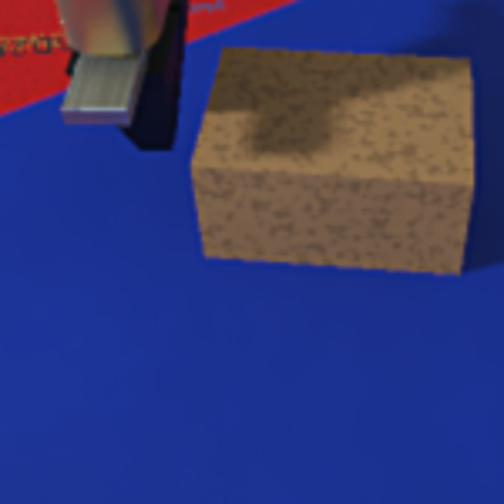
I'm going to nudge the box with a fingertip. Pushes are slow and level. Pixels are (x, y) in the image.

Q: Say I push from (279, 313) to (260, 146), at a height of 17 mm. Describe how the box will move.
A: It slides, and turns clockwise by about 45° (seen from above).

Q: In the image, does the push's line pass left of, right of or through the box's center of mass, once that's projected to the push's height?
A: Left of it
